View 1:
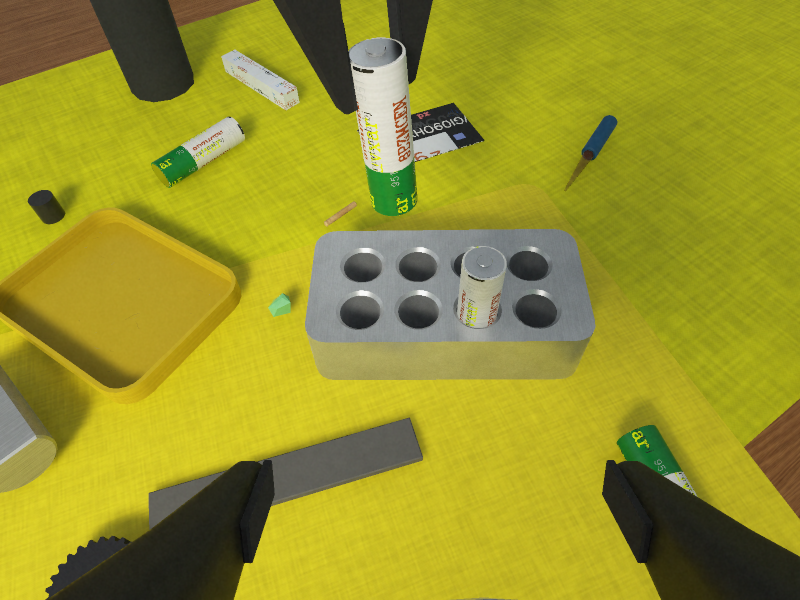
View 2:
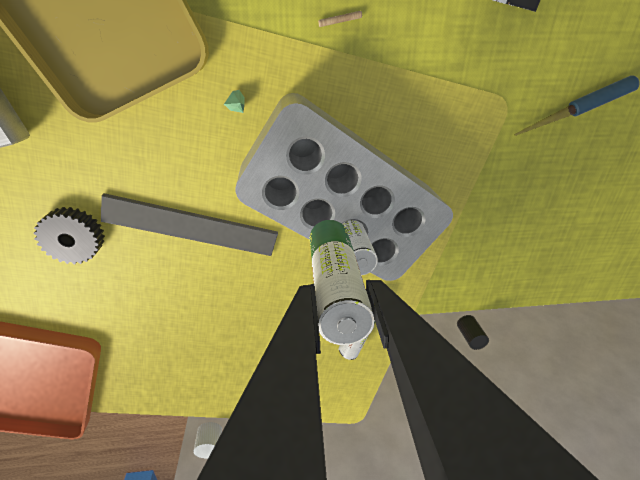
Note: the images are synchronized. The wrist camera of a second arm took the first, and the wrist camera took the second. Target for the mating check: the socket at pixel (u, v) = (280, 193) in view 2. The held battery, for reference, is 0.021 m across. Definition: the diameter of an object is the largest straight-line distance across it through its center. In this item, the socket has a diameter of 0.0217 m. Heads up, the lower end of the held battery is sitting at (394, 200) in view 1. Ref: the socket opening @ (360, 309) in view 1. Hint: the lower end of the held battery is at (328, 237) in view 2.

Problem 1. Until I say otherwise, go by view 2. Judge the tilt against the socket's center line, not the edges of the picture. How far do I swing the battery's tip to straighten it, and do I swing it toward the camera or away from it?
3°, toward the camera
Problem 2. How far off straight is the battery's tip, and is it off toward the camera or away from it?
3°, away from the camera
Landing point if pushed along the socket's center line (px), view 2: (316, 190)
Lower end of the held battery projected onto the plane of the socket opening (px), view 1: (398, 287)
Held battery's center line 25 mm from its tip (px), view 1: (388, 155)
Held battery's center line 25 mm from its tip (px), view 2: (333, 261)
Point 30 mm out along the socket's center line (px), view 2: (281, 212)
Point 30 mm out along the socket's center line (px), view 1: (354, 273)
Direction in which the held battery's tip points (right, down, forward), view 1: [0.08, 0.61, 0.79]
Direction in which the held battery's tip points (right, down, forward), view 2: [-0.07, -0.46, 0.88]
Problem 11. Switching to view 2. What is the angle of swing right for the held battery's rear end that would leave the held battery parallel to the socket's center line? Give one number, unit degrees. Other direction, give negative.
2
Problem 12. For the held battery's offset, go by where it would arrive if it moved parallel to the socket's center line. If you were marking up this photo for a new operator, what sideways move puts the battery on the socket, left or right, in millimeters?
Left, 24.8 mm
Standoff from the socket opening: 64.1 mm
